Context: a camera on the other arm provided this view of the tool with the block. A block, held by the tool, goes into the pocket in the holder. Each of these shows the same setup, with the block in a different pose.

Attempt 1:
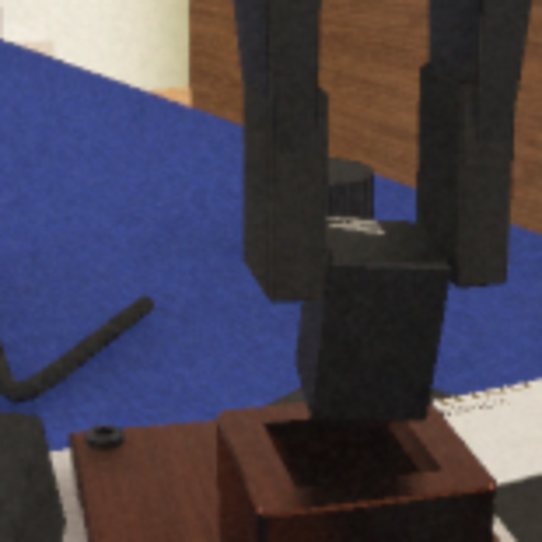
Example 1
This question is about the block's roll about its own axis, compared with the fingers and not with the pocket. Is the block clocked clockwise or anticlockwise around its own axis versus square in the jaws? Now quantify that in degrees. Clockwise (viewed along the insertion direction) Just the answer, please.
6° clockwise
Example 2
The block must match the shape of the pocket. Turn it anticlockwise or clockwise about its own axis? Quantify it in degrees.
6° anticlockwise
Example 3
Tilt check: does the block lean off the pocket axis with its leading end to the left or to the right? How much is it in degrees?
6° left
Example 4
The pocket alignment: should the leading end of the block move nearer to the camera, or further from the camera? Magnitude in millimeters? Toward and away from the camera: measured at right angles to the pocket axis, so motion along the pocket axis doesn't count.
2 mm nearer
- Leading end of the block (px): (358, 393)

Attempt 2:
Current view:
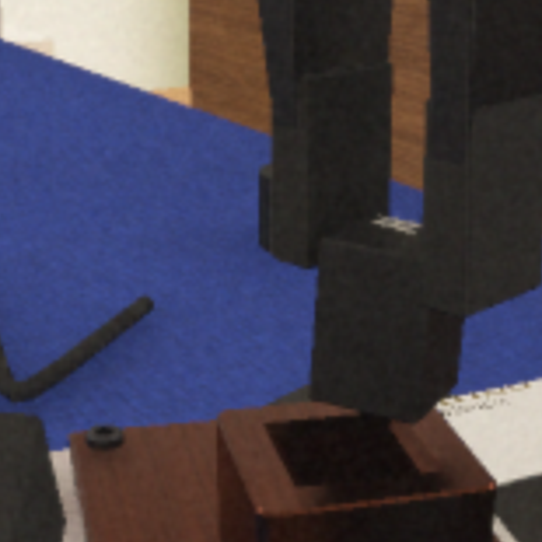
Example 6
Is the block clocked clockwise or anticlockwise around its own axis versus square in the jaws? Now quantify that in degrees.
19° anticlockwise
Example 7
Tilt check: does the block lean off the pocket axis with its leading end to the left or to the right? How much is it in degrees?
3° left
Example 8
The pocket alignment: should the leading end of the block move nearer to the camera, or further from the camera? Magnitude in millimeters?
3 mm nearer
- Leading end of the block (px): (384, 394)

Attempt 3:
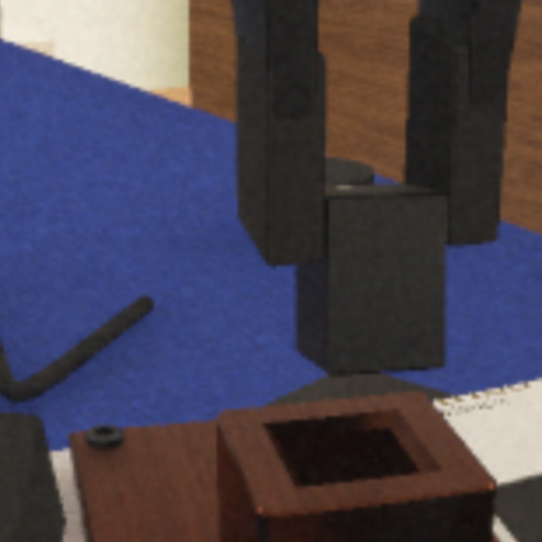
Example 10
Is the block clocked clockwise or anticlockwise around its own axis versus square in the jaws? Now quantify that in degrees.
1° anticlockwise
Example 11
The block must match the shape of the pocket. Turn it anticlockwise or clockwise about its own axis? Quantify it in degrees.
2° clockwise
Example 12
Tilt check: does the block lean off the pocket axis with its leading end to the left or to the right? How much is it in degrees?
1° right
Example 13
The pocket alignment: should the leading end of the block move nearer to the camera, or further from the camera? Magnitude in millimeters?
1 mm further
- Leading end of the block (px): (368, 361)

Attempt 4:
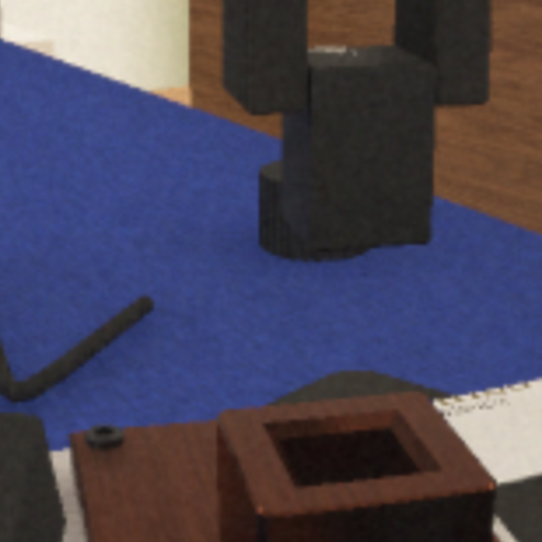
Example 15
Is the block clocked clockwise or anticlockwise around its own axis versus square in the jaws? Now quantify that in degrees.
0°
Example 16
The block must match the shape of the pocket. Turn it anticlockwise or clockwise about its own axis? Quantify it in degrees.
0°
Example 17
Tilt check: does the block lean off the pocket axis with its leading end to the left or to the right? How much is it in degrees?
0°
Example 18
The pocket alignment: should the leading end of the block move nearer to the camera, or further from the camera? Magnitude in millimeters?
0 mm
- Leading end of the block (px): (354, 231)

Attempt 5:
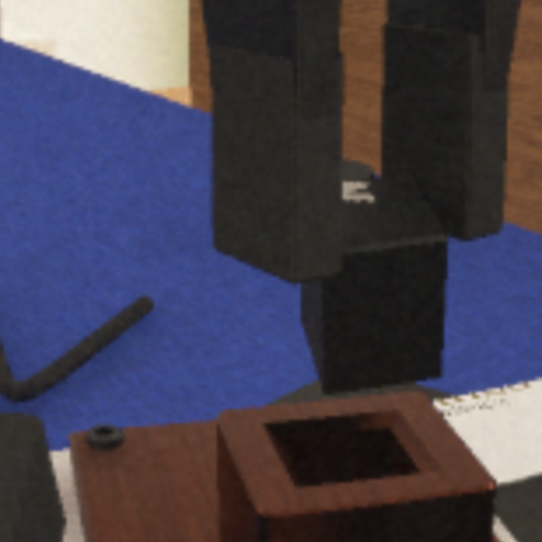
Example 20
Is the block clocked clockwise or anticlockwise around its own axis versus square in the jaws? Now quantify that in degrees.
26° clockwise
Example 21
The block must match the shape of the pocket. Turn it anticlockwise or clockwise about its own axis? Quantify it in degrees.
3° anticlockwise
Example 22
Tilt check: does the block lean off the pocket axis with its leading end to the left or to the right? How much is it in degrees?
1° right
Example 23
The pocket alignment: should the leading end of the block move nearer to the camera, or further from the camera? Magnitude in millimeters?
1 mm nearer
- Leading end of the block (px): (369, 352)

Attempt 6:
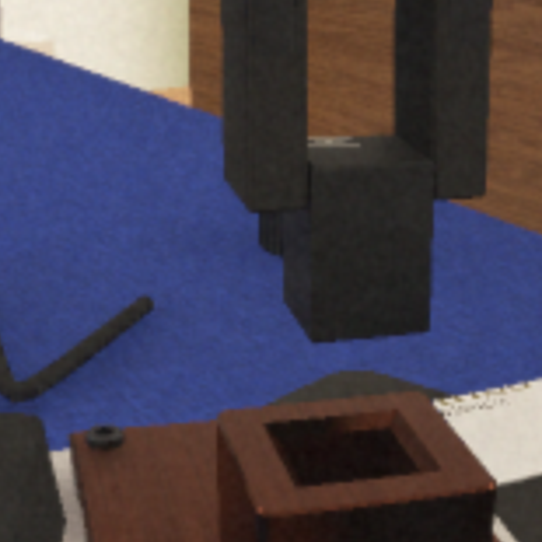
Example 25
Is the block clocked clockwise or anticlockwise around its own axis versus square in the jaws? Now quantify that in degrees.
0°
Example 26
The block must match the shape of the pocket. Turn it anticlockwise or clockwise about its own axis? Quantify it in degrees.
0°
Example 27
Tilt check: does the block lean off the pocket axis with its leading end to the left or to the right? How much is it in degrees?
0°
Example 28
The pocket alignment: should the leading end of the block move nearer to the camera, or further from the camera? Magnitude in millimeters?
0 mm
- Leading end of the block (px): (354, 318)
